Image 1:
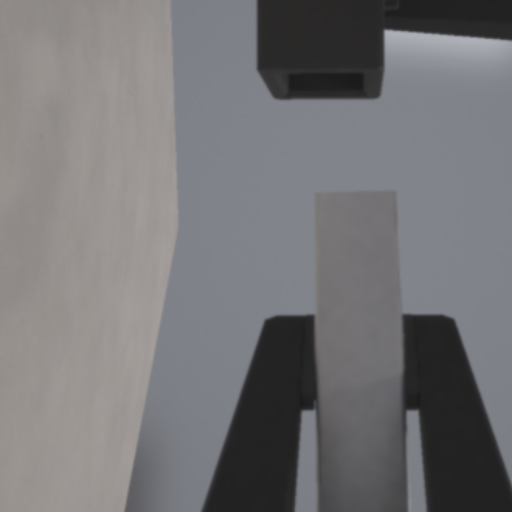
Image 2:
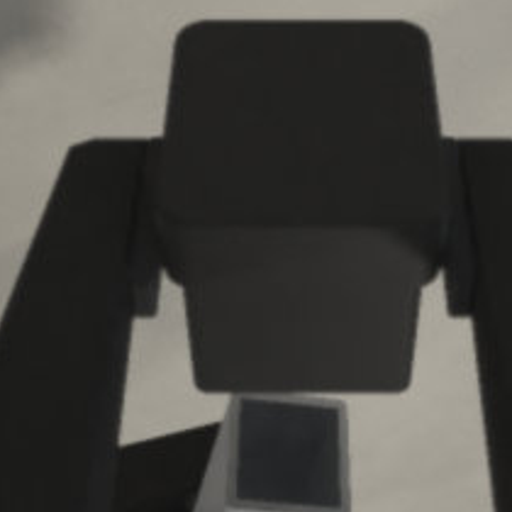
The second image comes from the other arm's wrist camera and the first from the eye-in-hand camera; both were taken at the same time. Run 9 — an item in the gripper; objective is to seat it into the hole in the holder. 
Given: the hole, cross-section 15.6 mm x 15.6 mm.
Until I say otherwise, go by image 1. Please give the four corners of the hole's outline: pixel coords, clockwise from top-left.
(278, 74), (364, 74), (363, 95), (288, 95)
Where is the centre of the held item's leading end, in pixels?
(355, 202)
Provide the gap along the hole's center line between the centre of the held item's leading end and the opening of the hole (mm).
23
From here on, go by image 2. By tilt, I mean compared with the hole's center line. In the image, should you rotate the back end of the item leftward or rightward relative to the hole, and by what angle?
Rightward, 11.9°
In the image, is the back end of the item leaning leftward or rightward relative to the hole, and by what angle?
Leftward, 11.9°
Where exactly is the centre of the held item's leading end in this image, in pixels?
(289, 451)
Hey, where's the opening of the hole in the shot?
(302, 298)
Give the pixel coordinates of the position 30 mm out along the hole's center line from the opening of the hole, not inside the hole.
(302, 430)
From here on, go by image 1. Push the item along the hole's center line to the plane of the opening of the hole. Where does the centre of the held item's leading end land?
(355, 83)
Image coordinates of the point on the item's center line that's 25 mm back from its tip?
(359, 335)
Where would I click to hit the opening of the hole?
(323, 85)
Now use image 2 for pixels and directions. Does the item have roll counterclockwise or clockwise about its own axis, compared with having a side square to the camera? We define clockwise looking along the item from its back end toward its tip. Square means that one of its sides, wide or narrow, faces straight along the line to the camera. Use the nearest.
clockwise
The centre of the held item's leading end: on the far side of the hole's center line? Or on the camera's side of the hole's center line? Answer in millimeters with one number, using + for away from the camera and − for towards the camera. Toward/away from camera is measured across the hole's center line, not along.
-6
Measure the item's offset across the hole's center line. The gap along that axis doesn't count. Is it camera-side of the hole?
Yes.
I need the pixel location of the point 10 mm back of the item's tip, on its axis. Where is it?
(273, 490)
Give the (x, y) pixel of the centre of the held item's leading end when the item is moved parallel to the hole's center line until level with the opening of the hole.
(287, 348)
